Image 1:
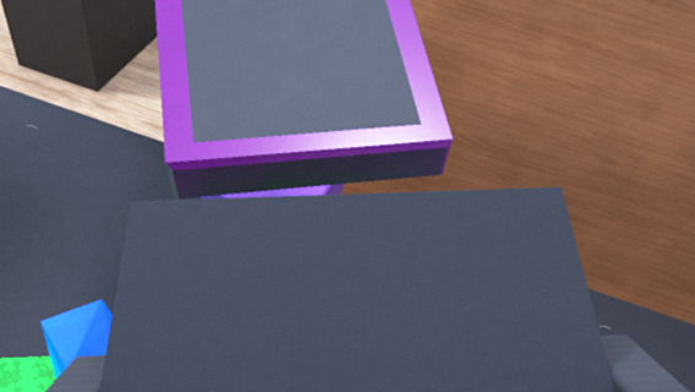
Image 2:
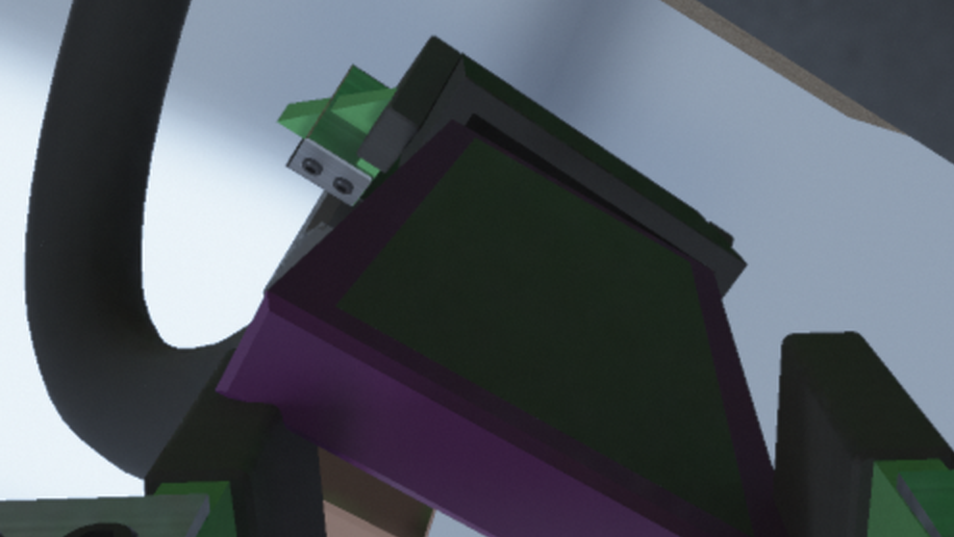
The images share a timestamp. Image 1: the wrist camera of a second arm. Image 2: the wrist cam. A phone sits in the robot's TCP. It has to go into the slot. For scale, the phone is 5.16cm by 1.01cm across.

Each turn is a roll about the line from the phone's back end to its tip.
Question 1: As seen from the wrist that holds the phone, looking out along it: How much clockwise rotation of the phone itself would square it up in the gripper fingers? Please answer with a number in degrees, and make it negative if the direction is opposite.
-31.0
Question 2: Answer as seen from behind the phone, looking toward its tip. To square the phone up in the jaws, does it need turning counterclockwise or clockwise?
Counterclockwise
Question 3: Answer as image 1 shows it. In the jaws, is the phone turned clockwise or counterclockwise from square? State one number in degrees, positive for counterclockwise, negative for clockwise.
31.0
